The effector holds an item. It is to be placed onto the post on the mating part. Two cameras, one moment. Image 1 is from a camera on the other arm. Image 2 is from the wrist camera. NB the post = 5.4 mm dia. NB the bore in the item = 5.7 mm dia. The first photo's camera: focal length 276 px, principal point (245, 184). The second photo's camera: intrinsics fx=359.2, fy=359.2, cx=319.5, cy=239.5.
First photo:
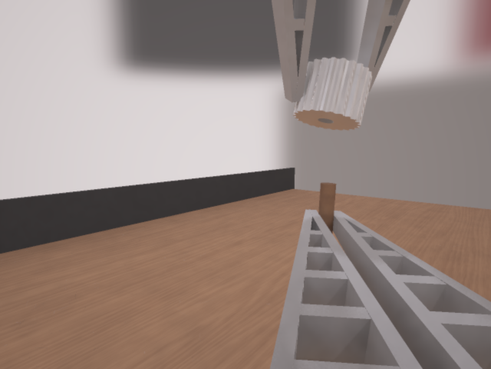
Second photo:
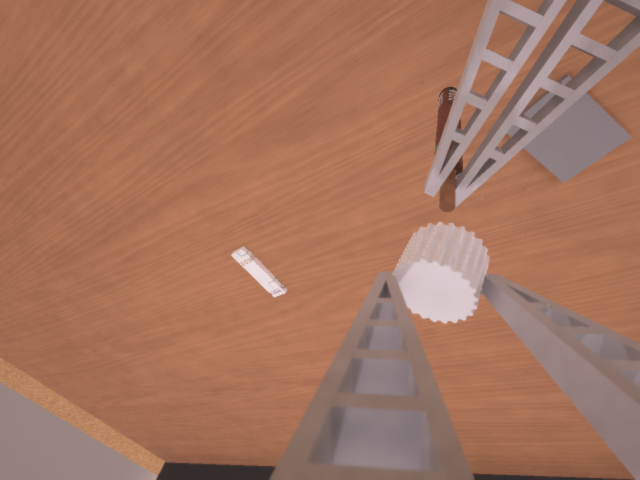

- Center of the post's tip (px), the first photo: (328, 183)
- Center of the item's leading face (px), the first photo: (325, 120)
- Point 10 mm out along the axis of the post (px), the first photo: (330, 155)
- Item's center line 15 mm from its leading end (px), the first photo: (335, 79)
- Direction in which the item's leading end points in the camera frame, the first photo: [-0.23, 0.97, 0.02]
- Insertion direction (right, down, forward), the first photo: [-0.03, 0.99, 0.13]
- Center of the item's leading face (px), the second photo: (447, 253)
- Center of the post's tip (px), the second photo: (447, 205)
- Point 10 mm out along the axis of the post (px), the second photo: (447, 222)
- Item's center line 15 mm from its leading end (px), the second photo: (433, 287)
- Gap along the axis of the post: 22.1 mm
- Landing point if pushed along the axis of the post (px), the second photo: (447, 213)
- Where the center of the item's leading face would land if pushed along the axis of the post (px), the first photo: (321, 182)
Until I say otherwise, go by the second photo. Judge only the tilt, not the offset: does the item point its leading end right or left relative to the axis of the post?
Right
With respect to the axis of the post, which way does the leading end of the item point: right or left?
Right
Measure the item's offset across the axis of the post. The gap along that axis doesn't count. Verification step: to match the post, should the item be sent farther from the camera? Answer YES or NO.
NO
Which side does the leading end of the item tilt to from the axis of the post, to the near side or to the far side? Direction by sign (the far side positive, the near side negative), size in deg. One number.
0
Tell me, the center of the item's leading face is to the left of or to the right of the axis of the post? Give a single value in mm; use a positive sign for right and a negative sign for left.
0.2
